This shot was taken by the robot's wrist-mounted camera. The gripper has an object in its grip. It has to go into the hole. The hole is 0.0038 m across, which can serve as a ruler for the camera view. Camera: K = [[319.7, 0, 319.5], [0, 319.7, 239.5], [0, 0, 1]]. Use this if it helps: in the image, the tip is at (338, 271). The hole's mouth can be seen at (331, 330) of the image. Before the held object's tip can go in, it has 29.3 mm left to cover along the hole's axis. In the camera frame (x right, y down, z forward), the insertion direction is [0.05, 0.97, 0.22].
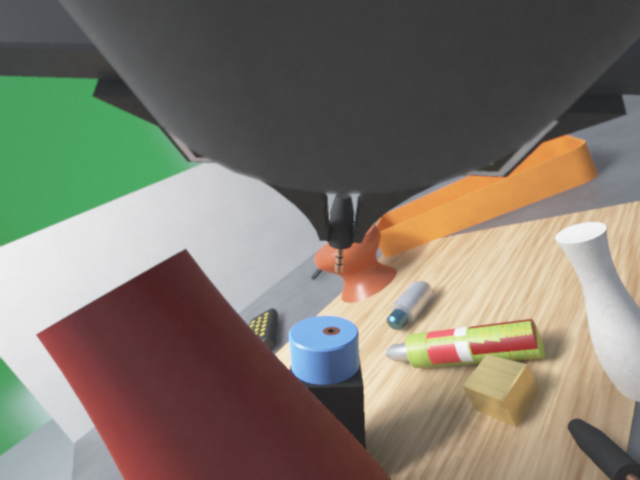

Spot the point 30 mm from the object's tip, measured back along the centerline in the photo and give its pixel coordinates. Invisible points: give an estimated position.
(342, 209)
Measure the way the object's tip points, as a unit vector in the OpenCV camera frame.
[-0.03, 0.91, 0.42]
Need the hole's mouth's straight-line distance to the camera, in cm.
15.9 cm
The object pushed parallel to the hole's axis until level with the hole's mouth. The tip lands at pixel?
(341, 330)
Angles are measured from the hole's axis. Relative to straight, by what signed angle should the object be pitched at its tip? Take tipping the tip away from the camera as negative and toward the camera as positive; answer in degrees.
+12.2°
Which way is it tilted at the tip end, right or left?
left
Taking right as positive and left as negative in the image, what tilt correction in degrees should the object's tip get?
5.0°
